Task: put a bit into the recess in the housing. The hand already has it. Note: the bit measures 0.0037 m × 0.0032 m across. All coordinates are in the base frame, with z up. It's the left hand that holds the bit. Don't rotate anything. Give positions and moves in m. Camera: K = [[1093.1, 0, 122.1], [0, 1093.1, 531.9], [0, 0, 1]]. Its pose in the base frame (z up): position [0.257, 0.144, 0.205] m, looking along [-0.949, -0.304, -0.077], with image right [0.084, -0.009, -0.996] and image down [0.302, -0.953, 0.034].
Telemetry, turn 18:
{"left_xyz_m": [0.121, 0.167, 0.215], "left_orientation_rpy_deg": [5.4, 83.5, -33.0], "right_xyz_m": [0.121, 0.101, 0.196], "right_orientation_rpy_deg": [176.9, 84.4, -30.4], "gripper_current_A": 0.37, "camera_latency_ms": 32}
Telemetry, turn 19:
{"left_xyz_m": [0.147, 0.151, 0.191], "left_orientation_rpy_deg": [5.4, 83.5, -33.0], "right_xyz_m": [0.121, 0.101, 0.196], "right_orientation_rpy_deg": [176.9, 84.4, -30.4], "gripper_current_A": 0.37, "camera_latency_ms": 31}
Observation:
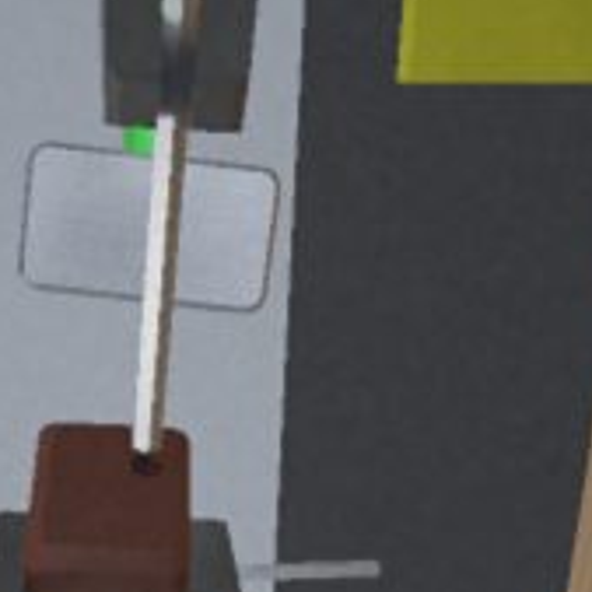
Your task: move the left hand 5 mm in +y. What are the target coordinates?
[0.147, 0.156, 0.191]
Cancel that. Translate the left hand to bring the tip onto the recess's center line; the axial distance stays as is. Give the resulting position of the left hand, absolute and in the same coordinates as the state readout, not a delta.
[0.147, 0.151, 0.191]
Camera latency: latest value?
31 ms
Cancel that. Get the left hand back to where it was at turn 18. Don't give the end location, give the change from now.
[-0.026, 0.016, 0.024]
